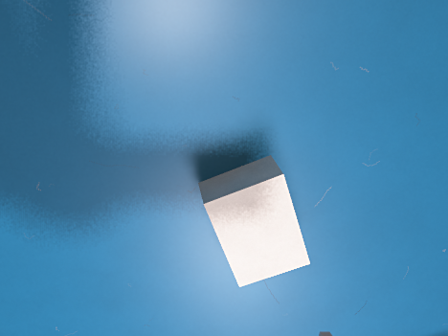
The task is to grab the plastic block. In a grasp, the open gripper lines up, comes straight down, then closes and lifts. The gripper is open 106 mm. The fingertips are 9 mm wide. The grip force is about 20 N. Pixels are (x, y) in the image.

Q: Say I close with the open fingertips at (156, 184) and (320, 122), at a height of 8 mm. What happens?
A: The fingers miss it, and close on air.
